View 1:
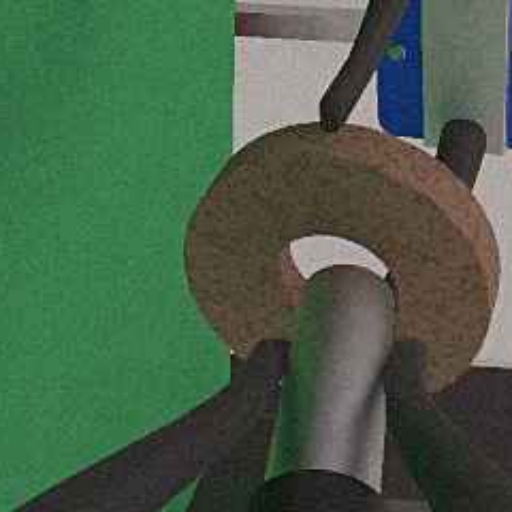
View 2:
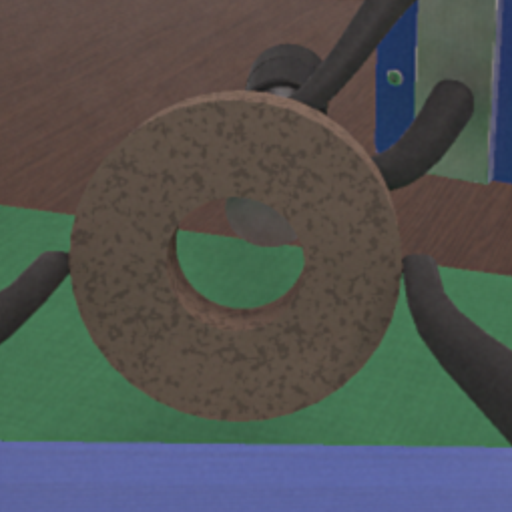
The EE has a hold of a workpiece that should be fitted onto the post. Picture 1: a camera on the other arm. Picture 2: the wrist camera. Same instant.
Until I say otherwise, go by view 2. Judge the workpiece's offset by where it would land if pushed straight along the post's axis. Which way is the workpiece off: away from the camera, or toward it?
away
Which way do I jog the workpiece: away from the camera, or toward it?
toward
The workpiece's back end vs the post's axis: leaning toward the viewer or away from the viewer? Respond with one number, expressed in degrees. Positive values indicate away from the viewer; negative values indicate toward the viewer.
-11
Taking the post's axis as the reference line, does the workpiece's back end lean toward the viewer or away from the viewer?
toward
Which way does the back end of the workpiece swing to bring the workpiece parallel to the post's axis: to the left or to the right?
right
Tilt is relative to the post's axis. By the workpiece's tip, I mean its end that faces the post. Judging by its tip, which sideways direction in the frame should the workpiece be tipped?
Left
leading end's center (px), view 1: (333, 289)
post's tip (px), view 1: (346, 301)
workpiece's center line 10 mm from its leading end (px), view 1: (349, 255)
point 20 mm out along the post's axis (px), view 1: (356, 229)
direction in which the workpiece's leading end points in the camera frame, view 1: [-0.19, 0.53, -0.83]
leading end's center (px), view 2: (241, 245)
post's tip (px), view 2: (268, 208)
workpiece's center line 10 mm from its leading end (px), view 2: (235, 263)
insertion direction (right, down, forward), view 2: [0.02, -0.34, 0.94]
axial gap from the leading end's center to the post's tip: 8.1 mm
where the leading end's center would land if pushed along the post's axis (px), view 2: (245, 224)
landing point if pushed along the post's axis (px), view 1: (329, 320)
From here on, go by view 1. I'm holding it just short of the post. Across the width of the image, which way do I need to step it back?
To the right.
